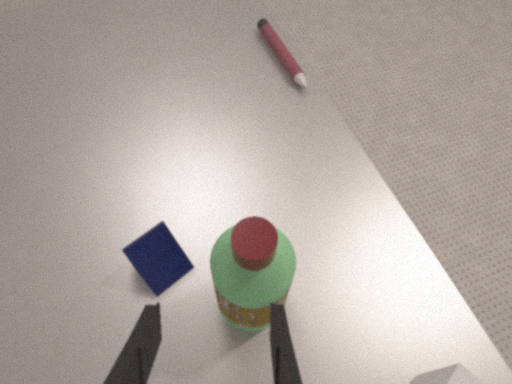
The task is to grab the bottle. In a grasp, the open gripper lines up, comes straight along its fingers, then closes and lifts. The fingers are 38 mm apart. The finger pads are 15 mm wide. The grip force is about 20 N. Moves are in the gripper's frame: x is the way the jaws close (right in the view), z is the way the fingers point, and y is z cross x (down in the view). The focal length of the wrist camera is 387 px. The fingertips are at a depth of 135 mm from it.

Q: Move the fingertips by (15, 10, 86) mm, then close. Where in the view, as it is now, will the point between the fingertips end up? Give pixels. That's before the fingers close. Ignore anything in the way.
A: (254, 250)

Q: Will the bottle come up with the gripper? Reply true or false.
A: false

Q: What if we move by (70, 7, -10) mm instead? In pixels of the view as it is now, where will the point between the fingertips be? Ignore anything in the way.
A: (421, 356)

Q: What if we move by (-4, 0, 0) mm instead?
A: (205, 320)
